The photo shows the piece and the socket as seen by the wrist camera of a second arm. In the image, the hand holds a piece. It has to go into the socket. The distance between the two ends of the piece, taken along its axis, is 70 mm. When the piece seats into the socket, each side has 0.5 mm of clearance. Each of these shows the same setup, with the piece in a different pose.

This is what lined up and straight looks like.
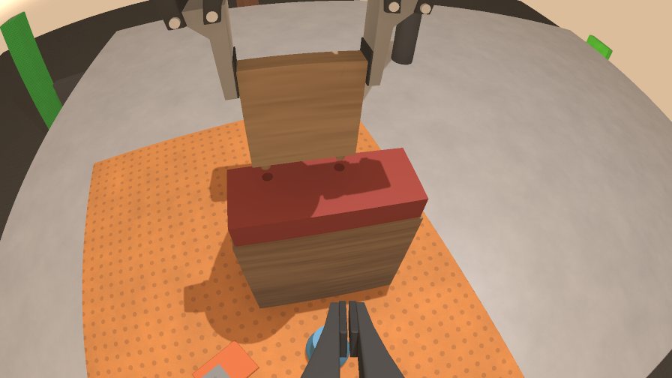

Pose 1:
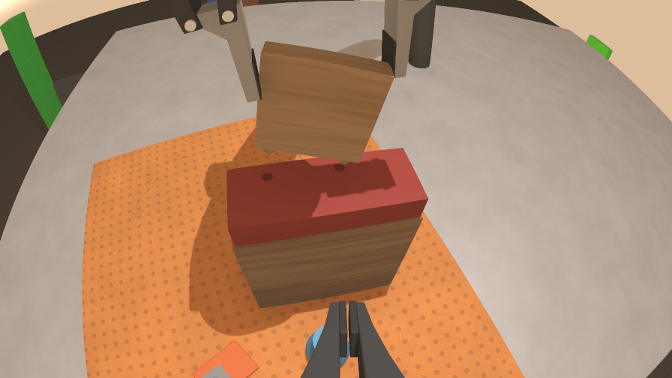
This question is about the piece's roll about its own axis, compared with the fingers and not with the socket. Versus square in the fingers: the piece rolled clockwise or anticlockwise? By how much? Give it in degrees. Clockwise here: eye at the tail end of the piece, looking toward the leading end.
Clockwise, 14 degrees
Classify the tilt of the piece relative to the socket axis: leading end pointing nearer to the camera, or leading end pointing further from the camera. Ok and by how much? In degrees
Further, 4 degrees
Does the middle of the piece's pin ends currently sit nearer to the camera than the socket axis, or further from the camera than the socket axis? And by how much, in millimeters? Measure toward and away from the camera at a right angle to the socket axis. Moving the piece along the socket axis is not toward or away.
Further, 1.4 mm
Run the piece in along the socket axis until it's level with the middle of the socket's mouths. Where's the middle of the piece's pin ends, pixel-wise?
[306, 170]
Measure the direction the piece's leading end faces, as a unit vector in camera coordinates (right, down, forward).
[-0.21, 0.58, 0.79]
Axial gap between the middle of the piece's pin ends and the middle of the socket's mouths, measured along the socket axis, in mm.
12.6 mm

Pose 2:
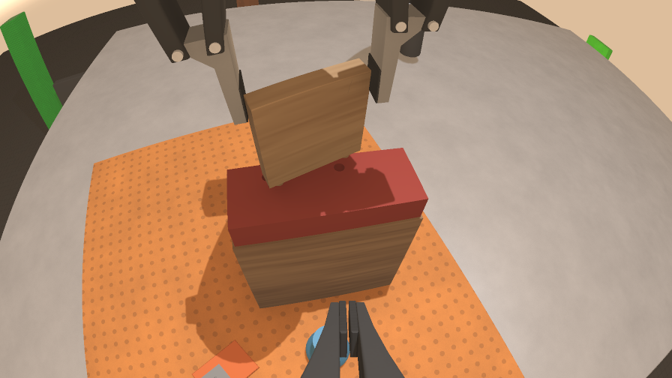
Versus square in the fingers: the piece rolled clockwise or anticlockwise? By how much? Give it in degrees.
Anticlockwise, 16 degrees
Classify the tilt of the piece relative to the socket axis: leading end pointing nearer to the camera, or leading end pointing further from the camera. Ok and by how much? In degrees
Further, 8 degrees
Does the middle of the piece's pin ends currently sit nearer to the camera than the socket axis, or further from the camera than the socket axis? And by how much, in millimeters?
Further, 0.9 mm
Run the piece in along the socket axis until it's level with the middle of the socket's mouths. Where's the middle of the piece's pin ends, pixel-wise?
[312, 170]
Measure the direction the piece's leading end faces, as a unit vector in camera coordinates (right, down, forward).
[-0.04, 0.53, 0.85]
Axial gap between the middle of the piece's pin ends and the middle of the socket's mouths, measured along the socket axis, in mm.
2.3 mm

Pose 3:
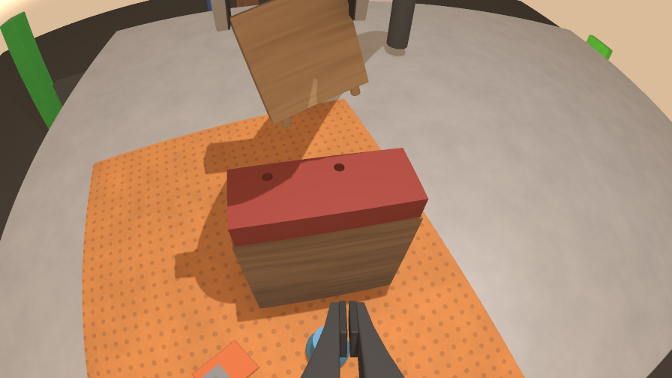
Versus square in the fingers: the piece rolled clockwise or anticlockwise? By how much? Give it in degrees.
Anticlockwise, 11 degrees
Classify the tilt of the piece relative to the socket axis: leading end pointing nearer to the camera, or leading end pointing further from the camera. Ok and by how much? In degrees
Nearer, 11 degrees
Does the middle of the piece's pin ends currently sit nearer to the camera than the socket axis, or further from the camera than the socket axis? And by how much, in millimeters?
Further, 18.3 mm
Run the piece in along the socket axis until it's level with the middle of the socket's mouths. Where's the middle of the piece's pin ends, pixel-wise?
[321, 151]
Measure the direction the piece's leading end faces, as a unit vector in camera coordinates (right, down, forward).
[0.26, 0.73, 0.63]
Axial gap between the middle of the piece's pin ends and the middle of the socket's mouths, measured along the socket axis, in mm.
35.3 mm

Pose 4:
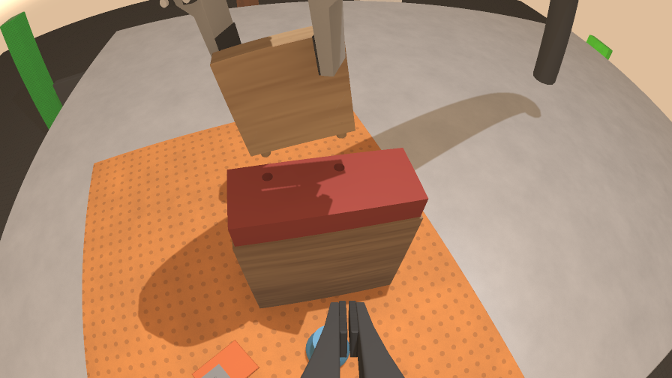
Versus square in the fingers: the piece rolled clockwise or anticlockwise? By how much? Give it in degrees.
Anticlockwise, 30 degrees
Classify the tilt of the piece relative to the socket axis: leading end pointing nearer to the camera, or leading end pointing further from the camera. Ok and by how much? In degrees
Further, 2 degrees
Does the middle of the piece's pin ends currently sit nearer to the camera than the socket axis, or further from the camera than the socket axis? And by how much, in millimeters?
Further, 3.3 mm
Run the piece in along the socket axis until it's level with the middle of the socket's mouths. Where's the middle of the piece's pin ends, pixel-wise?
[304, 168]
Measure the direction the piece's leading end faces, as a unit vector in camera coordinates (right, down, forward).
[0.12, 0.59, 0.80]
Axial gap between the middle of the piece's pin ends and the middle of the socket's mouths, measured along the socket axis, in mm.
20.2 mm

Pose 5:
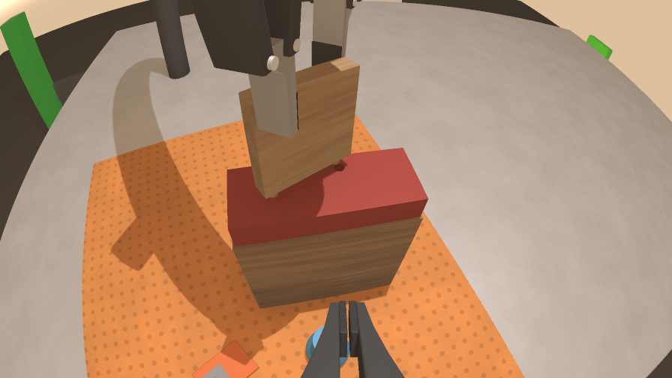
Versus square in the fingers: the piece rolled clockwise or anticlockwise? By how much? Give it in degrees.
Clockwise, 30 degrees
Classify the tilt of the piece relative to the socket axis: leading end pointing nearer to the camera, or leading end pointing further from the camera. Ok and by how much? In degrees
Nearer, 1 degree
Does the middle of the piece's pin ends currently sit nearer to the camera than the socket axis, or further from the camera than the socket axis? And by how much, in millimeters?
Nearer, 6.5 mm
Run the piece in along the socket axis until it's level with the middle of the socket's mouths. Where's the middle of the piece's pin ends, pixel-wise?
[305, 179]
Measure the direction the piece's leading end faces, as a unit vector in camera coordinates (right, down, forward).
[-0.05, 0.65, 0.76]
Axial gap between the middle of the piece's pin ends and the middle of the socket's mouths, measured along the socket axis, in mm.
2.2 mm

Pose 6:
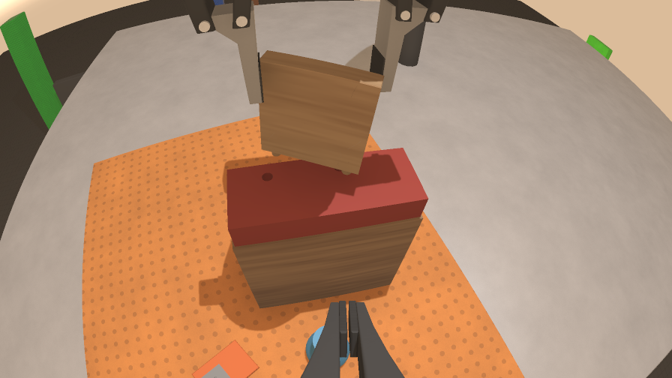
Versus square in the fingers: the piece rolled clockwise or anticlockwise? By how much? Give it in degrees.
Clockwise, 26 degrees
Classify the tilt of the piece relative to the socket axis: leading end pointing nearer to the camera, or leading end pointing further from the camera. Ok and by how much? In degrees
Further, 2 degrees
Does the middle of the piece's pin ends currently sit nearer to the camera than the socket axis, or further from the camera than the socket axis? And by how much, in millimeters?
Further, 4.1 mm
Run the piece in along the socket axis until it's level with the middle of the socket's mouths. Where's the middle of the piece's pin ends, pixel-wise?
[310, 167]
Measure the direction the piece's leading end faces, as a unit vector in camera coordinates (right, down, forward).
[-0.12, 0.60, 0.79]
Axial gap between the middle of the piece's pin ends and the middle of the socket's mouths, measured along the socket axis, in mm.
4.2 mm

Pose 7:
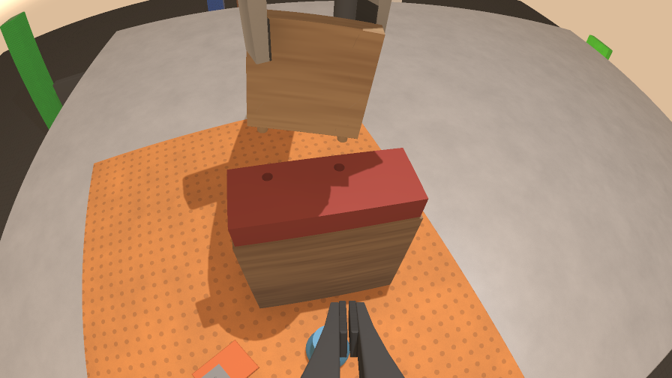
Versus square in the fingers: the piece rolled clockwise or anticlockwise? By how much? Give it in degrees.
Clockwise, 29 degrees
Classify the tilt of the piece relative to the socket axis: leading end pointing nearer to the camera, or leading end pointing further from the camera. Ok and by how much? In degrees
Nearer, 1 degree
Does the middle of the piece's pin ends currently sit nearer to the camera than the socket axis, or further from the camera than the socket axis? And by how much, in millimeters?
Further, 2.8 mm
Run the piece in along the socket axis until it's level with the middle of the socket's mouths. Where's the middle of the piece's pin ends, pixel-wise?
[303, 168]
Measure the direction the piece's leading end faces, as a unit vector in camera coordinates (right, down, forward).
[-0.16, 0.65, 0.75]
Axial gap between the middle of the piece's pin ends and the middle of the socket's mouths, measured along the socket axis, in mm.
28.3 mm
